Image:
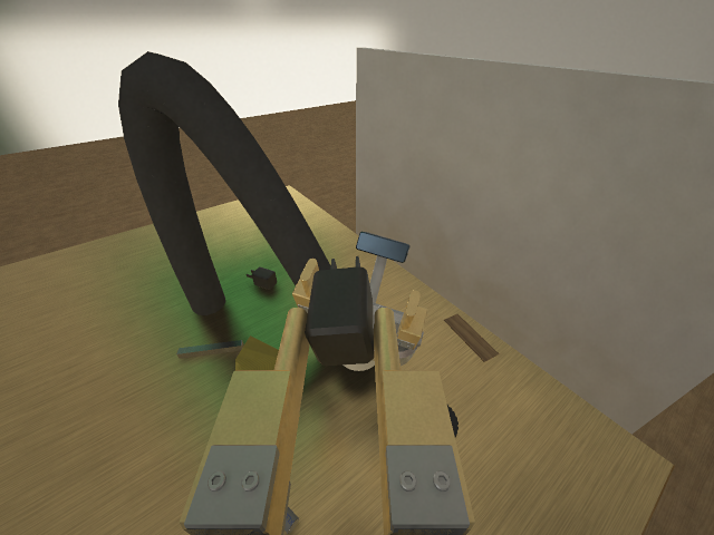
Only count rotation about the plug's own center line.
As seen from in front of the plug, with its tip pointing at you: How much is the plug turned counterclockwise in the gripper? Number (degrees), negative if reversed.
-9
